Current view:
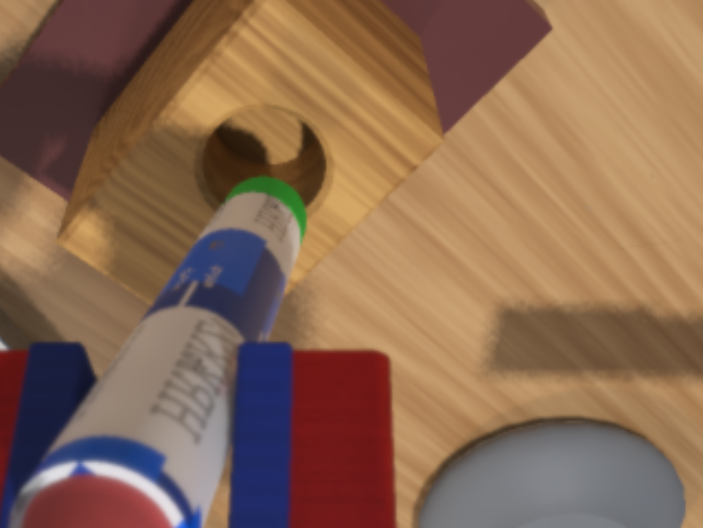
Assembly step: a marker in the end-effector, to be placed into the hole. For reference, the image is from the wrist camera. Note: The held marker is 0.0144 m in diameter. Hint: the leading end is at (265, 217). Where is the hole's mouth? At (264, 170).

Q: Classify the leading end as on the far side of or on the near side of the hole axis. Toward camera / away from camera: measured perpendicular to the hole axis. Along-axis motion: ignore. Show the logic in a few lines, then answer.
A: Leading end at (265, 217), hole at (264, 170)
Gap along the axis ≈ 10.3 mm
Pushed straight in, it lands at (266, 187)
Its miss has a component of 16.9 px to the far side
Scale that way ≈ 5.11 px/mm
Offset = 16.9 / 5.11 = 3.3 mm
=> Far side
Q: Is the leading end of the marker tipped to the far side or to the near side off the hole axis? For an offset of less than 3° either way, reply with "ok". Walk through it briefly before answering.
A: If it were straight, the marker would be seen about 31° from end-on
It's seen about 16° from end-on
Its tail end leans 31 - 16 = 15° to the near side, so its leading end points to the far side
=> Far side
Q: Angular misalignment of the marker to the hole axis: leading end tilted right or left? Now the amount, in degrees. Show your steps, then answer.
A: Leading end at (265, 217)
50 mm back along its center line: (214, 318)
If it were straight, that would be at (256, 412)
The difference has a component of 45.4 px left
At about 7.81 px/mm, that's 45.4 / 7.81 = 5.8 mm
Its tail end leans asin(5.8 / 50) = 7° that way, so its leading end points right
=> 7° right
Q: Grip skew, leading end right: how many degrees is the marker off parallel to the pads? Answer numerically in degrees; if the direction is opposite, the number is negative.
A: 4
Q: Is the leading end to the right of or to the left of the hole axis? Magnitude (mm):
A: 0.6 mm right
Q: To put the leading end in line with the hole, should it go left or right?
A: Left
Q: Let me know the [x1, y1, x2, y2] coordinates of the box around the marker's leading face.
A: [229, 181, 301, 253]
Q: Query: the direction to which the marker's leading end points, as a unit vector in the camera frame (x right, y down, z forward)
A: [0.07, -0.43, 0.90]
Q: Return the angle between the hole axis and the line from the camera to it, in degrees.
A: 28
